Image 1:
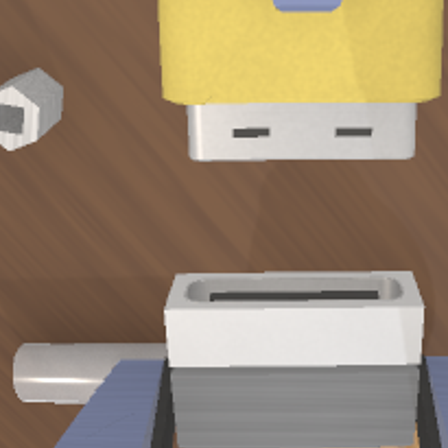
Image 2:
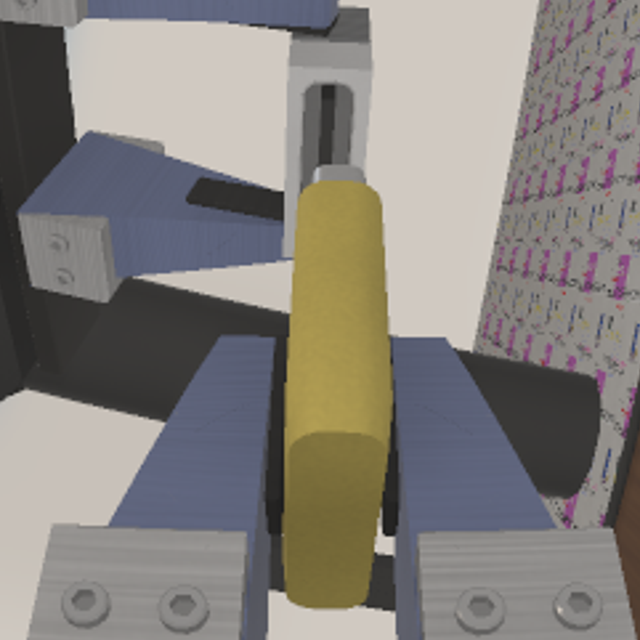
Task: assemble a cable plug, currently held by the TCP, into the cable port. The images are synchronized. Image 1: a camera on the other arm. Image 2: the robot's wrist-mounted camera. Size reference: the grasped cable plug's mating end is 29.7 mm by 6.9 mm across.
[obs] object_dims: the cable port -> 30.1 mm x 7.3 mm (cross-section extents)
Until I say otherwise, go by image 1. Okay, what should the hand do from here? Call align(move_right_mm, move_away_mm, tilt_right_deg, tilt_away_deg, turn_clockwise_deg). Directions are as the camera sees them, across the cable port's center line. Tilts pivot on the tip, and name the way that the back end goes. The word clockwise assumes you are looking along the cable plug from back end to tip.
align(-1.3, -1.6, 0, 0, 0)
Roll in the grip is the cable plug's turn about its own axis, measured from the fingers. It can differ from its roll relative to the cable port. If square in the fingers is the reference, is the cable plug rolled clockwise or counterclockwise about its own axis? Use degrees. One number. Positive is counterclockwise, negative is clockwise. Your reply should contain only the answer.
-2.6
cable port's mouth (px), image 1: (294, 289)
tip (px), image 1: (302, 153)
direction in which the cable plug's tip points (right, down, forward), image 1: [0.01, 0.90, 0.44]
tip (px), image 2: (334, 254)
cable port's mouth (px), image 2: (324, 169)
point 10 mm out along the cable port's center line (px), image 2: (324, 207)
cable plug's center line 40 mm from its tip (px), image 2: (332, 486)
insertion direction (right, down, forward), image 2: [-0.01, -0.66, 0.75]
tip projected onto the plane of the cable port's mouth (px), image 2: (334, 177)
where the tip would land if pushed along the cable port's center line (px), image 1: (303, 284)
